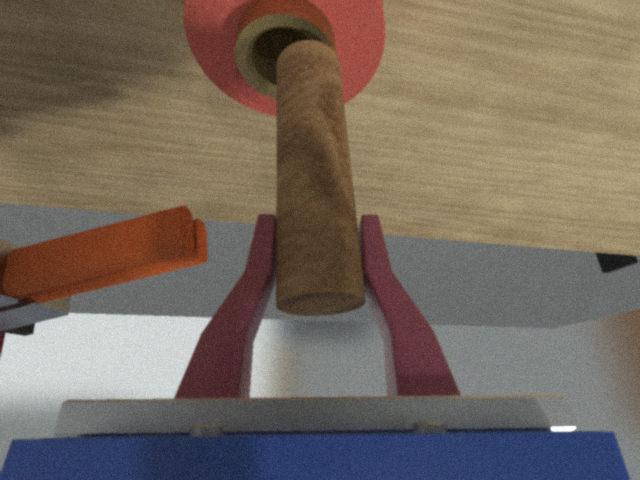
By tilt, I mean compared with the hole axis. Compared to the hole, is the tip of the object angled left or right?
Left.
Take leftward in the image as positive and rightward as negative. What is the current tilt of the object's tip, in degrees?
3°
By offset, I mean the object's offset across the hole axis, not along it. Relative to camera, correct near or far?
Far
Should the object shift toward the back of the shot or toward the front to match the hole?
Toward the back
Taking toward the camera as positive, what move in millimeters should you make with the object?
-4 mm
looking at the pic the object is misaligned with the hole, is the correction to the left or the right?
to the left
